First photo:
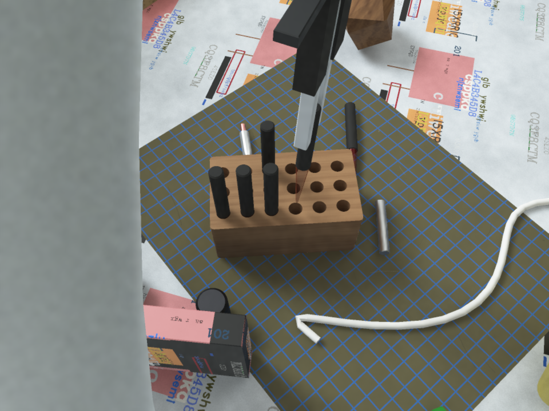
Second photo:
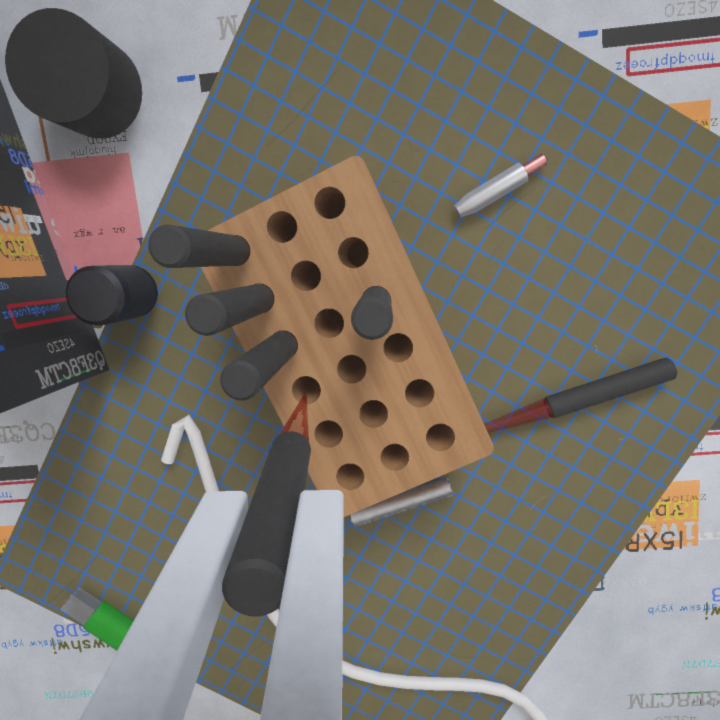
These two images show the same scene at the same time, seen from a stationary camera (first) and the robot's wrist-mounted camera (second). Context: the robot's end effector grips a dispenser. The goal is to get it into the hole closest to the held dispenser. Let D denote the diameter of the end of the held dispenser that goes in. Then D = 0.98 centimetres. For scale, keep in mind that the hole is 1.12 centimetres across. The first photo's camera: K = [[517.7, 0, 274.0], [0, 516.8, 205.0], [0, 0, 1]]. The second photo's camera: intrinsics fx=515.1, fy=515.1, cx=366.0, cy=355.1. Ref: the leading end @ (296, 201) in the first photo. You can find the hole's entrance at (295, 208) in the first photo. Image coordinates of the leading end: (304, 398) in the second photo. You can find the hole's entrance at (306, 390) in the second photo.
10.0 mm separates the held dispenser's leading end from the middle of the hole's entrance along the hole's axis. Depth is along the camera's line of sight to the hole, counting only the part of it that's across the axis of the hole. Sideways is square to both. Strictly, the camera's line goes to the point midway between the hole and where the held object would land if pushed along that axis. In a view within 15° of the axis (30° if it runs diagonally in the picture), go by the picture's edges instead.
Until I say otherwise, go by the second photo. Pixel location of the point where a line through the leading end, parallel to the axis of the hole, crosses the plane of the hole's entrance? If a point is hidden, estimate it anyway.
(308, 391)

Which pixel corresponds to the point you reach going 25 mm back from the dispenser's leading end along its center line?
(298, 422)

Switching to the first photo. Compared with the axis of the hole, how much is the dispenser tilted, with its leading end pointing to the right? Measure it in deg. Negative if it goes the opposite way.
-3.3

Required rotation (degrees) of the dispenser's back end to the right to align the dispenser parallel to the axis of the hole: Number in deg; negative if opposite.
-3.3

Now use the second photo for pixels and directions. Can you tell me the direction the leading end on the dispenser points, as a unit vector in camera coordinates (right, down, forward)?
[-0.04, -0.22, 0.97]

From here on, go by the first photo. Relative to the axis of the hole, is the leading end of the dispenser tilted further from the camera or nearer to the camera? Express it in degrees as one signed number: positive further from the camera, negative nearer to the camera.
-3.5

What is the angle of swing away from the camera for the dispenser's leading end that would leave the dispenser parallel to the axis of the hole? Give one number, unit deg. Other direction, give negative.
3.5

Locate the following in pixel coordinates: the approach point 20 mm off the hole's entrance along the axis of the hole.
(296, 195)

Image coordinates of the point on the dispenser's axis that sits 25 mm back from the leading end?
(299, 183)

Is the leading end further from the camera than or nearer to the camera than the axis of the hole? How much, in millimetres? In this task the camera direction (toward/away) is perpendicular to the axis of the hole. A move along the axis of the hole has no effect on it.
Further, 0.7 mm

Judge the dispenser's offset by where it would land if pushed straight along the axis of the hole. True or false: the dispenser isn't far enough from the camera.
False

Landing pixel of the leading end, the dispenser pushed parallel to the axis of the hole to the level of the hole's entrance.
(296, 207)
